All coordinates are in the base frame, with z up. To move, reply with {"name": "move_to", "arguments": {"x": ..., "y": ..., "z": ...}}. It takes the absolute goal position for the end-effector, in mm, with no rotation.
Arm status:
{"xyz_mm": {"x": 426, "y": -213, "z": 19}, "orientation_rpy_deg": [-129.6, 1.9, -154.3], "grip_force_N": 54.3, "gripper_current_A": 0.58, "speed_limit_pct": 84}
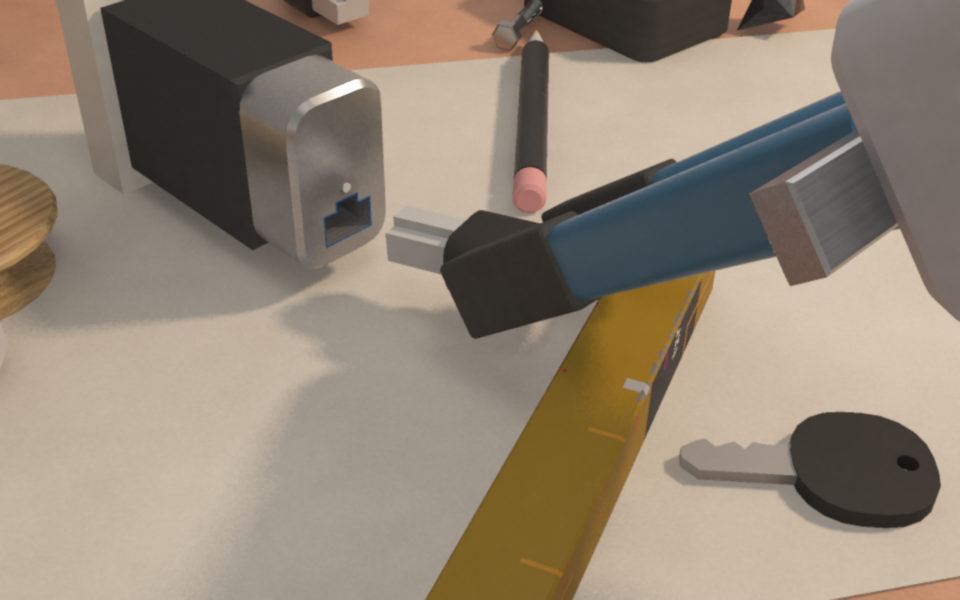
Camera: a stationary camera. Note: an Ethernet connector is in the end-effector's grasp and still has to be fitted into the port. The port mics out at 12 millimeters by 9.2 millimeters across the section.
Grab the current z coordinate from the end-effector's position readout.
19
